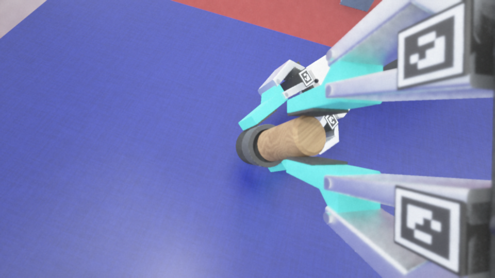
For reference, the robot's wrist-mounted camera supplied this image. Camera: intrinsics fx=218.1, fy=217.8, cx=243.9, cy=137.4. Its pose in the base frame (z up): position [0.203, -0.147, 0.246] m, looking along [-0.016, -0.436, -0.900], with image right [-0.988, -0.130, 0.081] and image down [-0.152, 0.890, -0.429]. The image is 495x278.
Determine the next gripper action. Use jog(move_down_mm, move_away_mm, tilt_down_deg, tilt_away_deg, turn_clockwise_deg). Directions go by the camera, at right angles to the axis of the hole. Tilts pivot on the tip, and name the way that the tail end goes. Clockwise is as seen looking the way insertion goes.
jog(0.0, -0.6, 7, -7, 0)
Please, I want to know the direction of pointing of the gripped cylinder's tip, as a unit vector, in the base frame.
[0.36, -0.19, -0.91]
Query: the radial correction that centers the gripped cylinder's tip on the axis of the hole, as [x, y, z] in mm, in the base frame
[0.6, 0.2, 0.1]
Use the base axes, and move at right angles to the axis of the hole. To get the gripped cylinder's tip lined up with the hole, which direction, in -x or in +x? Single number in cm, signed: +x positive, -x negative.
0.06
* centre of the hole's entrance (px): (268, 145)
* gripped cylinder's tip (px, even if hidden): (270, 145)
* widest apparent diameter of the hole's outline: 34 px
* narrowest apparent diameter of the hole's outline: 31 px
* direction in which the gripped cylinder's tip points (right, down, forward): [-0.41, 0.17, 0.90]
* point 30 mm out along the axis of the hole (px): (286, 145)
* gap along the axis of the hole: 0.20 cm
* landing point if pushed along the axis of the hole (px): (269, 145)
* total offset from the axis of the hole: 0.06 cm
